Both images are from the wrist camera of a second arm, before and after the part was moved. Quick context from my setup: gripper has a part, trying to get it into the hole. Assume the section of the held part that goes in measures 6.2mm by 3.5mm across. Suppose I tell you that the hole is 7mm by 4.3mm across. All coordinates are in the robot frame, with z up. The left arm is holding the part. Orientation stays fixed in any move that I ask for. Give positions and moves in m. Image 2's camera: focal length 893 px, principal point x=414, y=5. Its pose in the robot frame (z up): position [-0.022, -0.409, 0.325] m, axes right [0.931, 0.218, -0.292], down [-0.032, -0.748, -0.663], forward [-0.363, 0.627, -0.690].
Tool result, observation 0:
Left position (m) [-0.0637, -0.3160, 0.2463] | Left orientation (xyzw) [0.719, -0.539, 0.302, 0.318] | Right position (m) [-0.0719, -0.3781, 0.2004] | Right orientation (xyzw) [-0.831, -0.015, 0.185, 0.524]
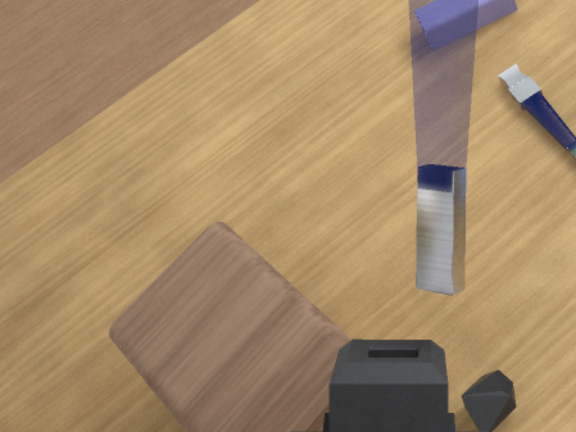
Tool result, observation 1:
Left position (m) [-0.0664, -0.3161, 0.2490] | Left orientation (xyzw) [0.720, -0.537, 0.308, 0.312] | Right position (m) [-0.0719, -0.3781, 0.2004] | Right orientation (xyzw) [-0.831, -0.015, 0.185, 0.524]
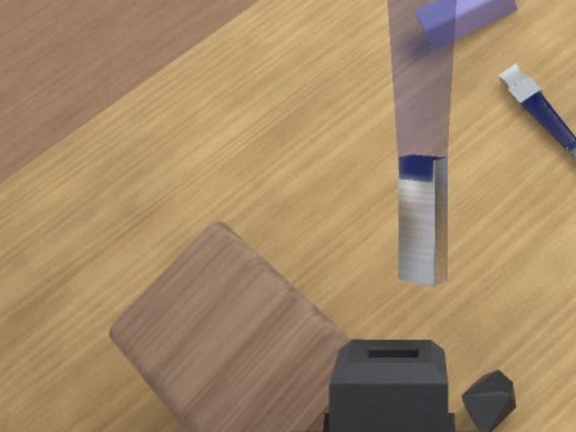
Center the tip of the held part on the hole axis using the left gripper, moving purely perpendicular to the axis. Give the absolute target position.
[-0.0702, -0.3171, 0.2504]

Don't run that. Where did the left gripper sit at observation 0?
[-0.0637, -0.3160, 0.2463]
